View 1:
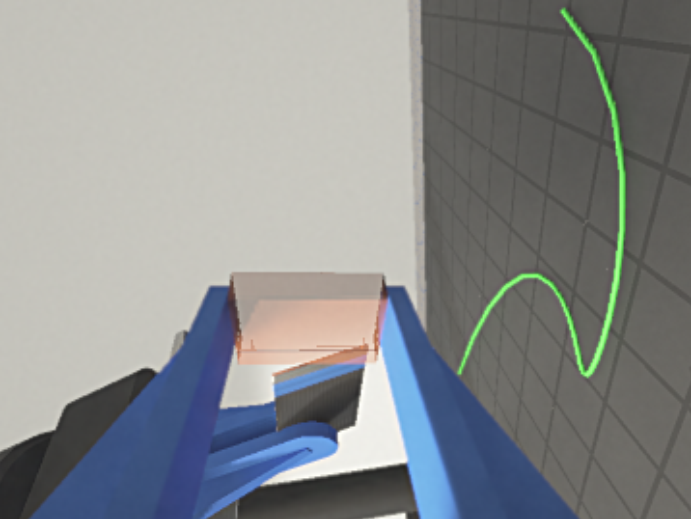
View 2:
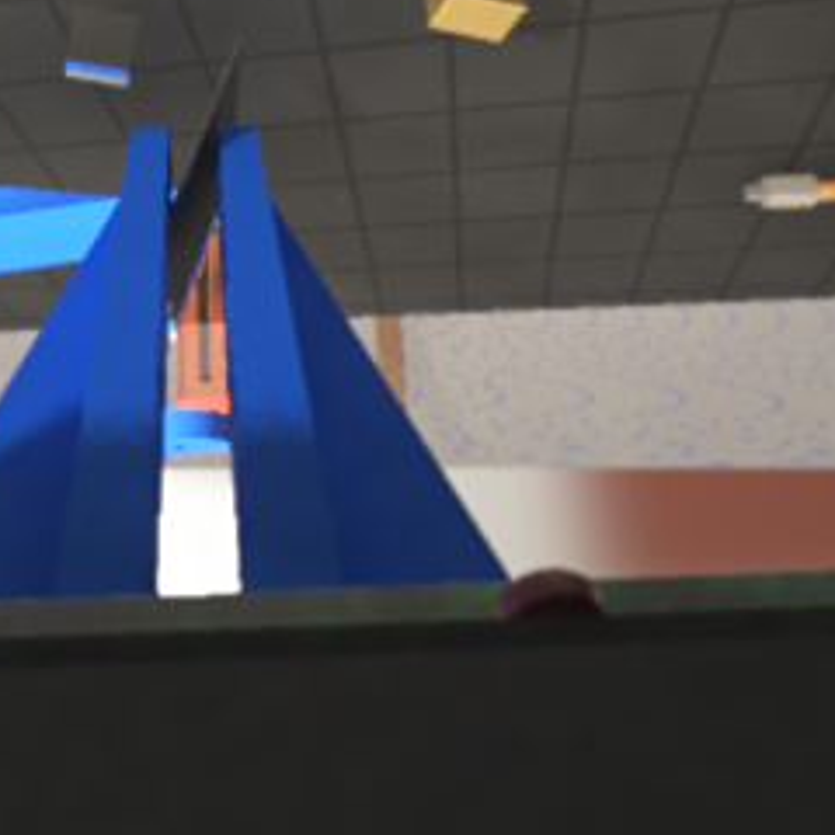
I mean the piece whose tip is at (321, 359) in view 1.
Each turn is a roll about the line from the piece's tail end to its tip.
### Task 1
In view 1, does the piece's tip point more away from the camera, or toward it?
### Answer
toward
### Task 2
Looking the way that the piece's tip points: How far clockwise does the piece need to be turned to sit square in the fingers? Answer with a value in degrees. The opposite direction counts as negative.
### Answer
-20.4
